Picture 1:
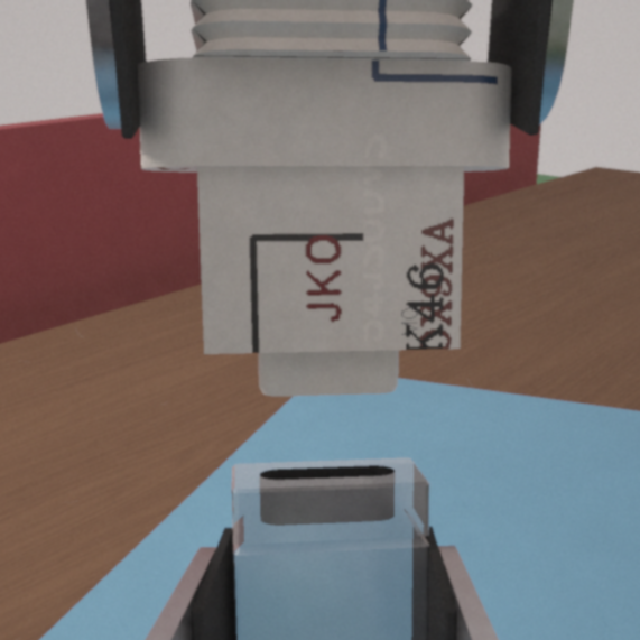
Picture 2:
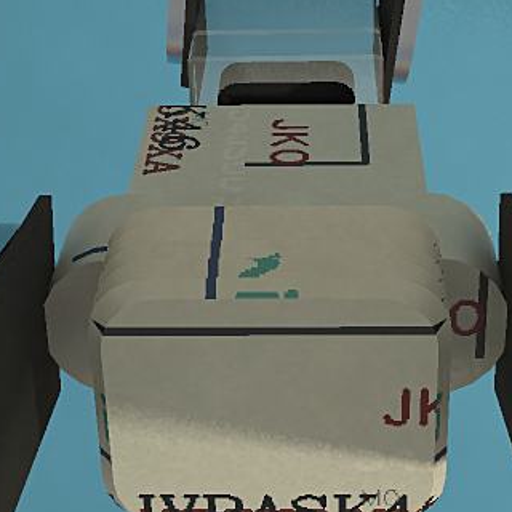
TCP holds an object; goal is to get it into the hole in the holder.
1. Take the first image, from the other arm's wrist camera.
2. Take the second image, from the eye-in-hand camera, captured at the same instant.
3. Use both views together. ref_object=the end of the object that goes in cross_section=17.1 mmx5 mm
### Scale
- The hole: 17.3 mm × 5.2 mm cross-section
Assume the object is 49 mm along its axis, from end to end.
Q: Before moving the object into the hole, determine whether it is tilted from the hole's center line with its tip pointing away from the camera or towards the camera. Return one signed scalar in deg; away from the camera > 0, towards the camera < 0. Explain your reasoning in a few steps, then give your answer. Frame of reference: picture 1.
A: If it were straight, the object would be seen about 79° from end-on
It's seen about 79° from end-on
Its rear end leans 79 - 79 = 0°
So: 0

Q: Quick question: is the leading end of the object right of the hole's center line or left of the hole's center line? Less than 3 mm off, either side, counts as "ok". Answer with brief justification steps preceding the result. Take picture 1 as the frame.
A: Tip at [329, 391], hole at [327, 472]
Gap along the axis ≈ 10.9 mm
Pushed straight in, it lands at [329, 476]
Its miss has a component of 2.1 px right
Scale that way ≈ 7.93 px/mm
Offset = 2.1 / 7.93 = 0.3 mm
So: ok

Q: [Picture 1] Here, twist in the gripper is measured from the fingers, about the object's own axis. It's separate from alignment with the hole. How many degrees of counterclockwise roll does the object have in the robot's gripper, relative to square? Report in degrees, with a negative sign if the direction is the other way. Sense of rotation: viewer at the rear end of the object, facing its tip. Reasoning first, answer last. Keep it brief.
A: Across its tip, its midline runs from [263, 392] to [393, 389]
Square in the fingers, that would run from [263, 392] to [393, 389]
So it's rolled about 0°
So: 0

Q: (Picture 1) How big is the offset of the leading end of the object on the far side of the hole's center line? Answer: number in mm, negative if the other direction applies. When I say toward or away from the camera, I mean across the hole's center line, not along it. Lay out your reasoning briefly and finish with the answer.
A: Picture 1: tip at [329, 391], hole at [327, 472]
Picture 2: tip at [283, 129], hole at [286, 100]
Let g be the gap along the axis, d the offset away from picture 1's camera, and s the offset to the right in picture 1
s ≈ 0.3 mm
In picture 1 it looks 9.9 mm out along the axis: 0.96 g + 0.28 d = 9.9
In picture 2 it looks 3.4 mm out along the axis: 0.47 g + 0.88 d - 0.03 s = 3.4
Solving: g = 10.9 mm, d = -1.9 mm
So: -1.9

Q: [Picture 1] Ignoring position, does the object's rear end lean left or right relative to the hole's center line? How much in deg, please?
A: 0°
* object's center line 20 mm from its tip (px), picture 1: [327, 225]
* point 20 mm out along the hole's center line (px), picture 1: [326, 315]
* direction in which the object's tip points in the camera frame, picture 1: [0.01, 0.98, 0.21]
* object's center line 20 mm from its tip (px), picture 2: [279, 223]
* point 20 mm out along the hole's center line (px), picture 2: [282, 184]
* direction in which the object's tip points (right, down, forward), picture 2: [0.02, -0.43, 0.90]
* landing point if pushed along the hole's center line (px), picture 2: [285, 86]
